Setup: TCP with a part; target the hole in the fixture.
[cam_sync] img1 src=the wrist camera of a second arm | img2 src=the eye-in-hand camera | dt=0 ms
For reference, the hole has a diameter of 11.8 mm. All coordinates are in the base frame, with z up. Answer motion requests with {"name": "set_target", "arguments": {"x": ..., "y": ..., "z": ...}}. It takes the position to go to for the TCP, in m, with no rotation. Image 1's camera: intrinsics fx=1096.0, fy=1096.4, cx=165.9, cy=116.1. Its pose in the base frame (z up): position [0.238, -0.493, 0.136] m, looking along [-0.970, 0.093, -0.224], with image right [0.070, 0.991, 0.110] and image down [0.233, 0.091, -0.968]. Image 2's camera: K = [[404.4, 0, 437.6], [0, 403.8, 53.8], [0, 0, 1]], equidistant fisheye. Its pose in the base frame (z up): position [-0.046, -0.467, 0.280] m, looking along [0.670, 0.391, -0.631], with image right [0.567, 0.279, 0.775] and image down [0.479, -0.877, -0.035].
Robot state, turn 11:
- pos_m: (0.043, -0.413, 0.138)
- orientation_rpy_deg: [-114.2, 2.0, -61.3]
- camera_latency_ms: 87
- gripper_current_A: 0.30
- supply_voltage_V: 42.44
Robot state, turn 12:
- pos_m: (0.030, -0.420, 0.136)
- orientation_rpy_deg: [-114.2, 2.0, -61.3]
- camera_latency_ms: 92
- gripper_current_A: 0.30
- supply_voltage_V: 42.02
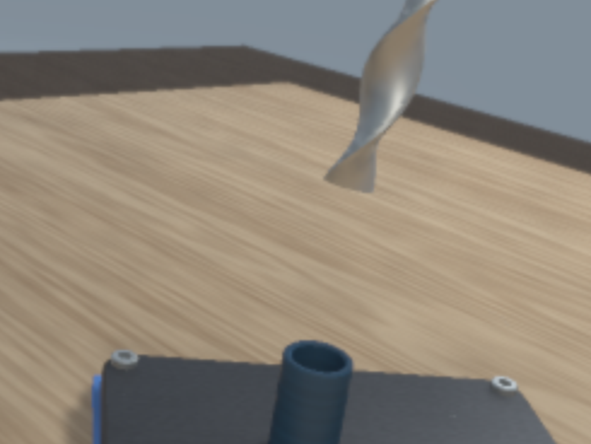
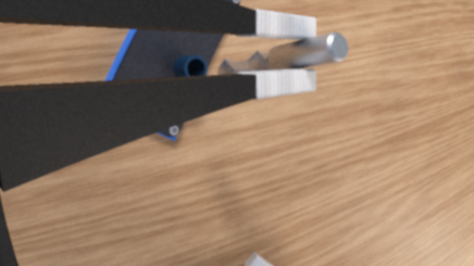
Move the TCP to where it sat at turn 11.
{"name": "set_target", "arguments": {"x": 0.043, "y": -0.413, "z": 0.138}}
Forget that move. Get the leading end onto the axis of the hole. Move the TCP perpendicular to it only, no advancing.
{"name": "set_target", "arguments": {"x": 0.030, "y": -0.420, "z": 0.136}}
